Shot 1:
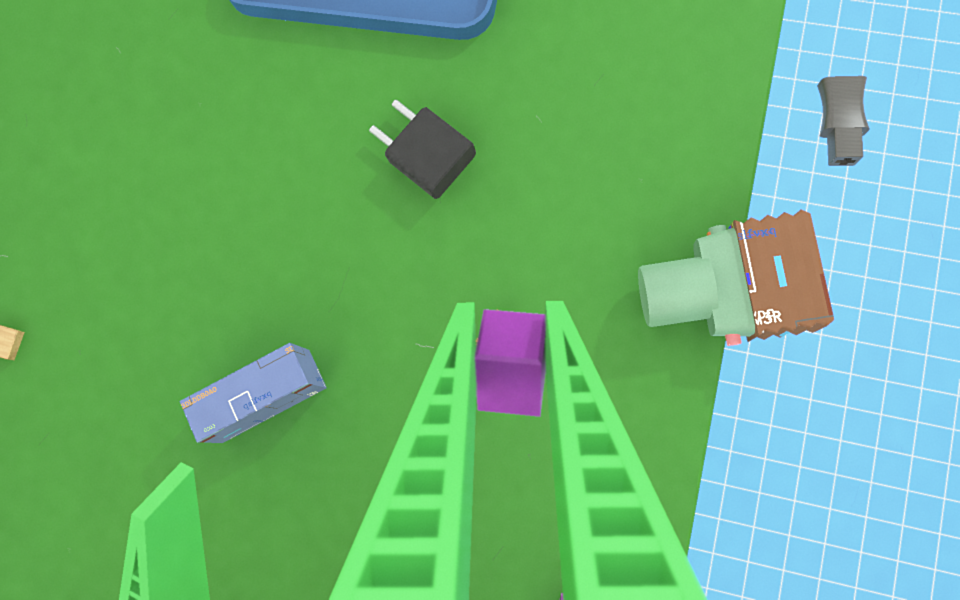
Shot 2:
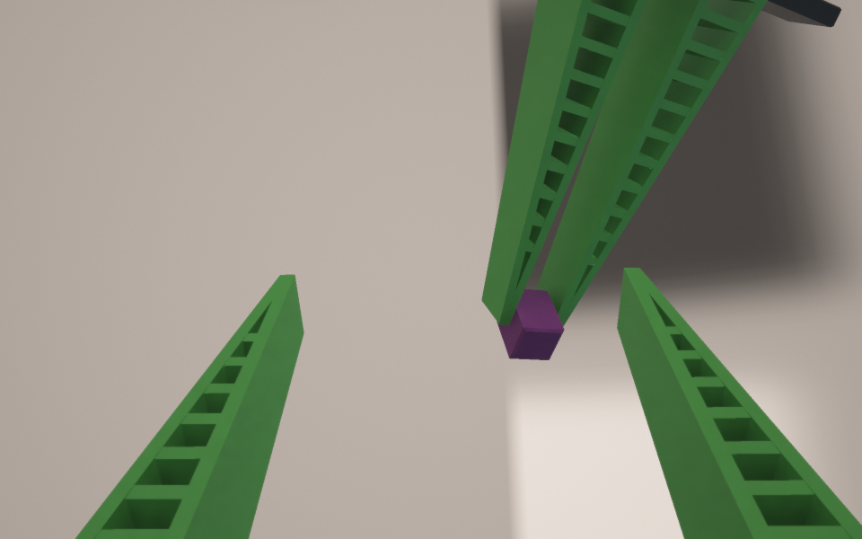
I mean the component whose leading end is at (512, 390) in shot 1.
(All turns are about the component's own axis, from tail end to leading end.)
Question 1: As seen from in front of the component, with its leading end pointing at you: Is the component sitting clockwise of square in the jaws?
No

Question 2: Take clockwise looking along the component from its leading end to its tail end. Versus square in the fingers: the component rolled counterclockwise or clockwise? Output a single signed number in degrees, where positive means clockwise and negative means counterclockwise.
-8

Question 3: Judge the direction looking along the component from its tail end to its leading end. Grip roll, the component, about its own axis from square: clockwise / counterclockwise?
Clockwise

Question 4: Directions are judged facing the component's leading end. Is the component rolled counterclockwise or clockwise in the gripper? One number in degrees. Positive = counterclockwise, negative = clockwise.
8
